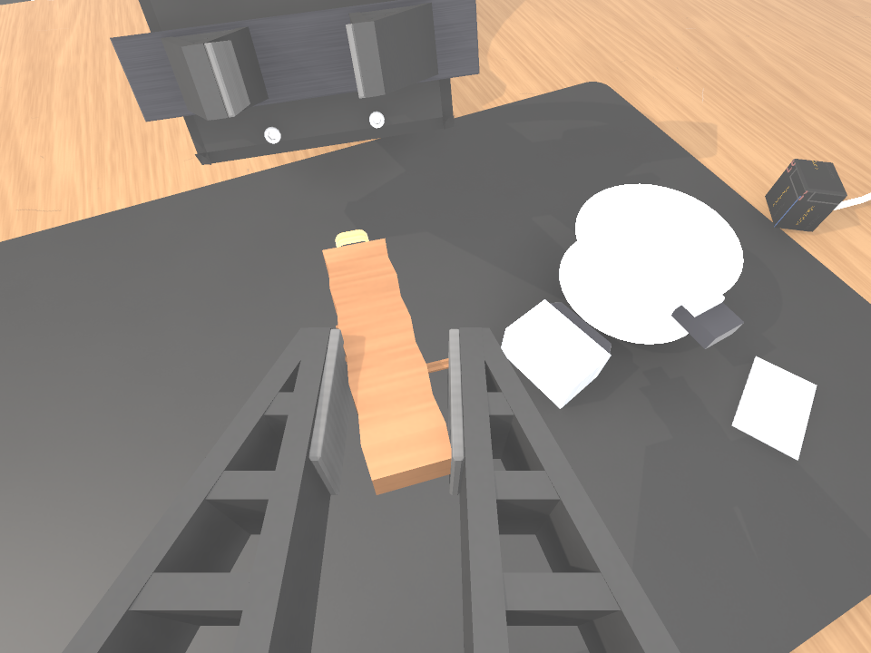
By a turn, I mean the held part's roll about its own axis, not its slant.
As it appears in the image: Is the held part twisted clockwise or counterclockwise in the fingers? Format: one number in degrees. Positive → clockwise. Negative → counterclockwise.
0

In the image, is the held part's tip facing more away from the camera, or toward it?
Away
